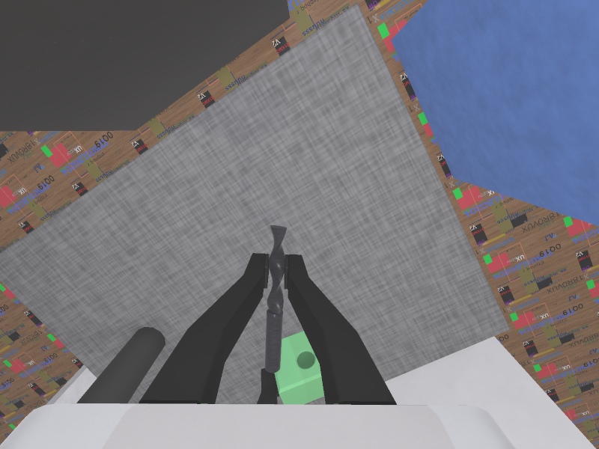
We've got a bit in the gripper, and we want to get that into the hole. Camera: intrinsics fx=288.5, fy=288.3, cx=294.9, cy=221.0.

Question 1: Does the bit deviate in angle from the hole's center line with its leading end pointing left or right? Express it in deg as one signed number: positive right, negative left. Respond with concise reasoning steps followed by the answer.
Leading end at (272, 368)
50 mm back along its center line: (275, 306)
If it were straight, that would be at (253, 322)
The difference has a component of 25.9 px right
At about 1.62 px/mm, that's 25.9 / 1.62 = 16.0 mm
Its back end leans asin(16.0 / 50) = 19° that way, so its leading end points left
Final answer: -19
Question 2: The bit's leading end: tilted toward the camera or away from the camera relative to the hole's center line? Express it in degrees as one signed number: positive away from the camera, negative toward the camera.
-11
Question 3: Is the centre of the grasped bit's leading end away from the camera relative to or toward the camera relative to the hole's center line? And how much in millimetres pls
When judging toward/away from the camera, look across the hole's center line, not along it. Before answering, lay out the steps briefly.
Leading end at (272, 368), hole at (305, 359)
Gap along the axis ≈ 12.3 mm
Pushed straight in, it lands at (276, 377)
Its miss has a component of 4.4 px toward the camera
Scale that way ≈ 1.27 px/mm
Offset = 4.4 / 1.27 = 3.5 mm
Final answer: Toward, 3.5 mm
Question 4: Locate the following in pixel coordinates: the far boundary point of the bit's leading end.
(270, 363)
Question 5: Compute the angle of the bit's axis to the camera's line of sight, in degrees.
46 deg
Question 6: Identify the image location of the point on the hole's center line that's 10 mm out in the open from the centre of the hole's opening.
(303, 351)
